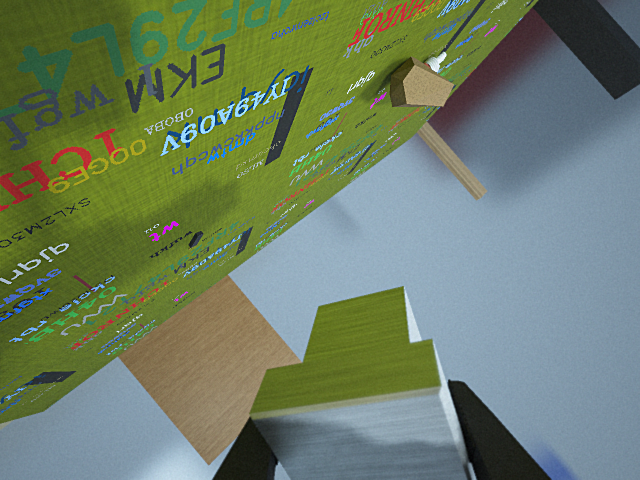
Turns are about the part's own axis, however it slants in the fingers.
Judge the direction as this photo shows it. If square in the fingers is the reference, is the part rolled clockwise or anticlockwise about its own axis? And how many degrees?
Anticlockwise, 18°
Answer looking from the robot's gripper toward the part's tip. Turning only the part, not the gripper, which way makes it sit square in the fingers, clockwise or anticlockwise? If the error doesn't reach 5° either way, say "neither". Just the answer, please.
Clockwise
